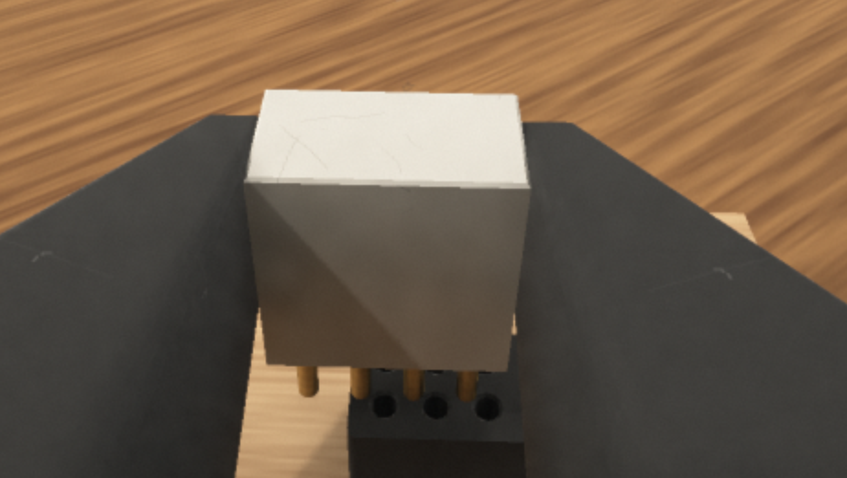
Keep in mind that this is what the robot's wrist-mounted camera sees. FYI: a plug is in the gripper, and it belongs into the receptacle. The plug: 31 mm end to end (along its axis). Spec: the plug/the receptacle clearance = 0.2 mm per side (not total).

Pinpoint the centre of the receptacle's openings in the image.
[460, 383]

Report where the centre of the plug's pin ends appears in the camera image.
[388, 367]

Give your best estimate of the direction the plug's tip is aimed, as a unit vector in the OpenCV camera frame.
[0.00, 0.82, 0.57]

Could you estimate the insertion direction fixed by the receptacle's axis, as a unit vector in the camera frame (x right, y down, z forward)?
[-0.01, 0.82, 0.57]

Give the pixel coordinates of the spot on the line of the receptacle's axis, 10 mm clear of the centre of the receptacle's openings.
[465, 320]

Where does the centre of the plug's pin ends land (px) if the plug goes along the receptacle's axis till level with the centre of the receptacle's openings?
[388, 384]

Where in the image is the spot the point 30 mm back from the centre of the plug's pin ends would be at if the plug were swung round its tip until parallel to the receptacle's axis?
[389, 137]

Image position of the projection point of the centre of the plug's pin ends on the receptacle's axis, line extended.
[462, 366]

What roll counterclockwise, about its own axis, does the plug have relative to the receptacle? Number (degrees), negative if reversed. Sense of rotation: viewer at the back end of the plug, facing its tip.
0

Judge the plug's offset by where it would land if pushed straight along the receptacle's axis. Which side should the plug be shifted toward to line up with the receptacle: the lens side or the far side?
the far side

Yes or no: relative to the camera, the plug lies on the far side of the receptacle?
No
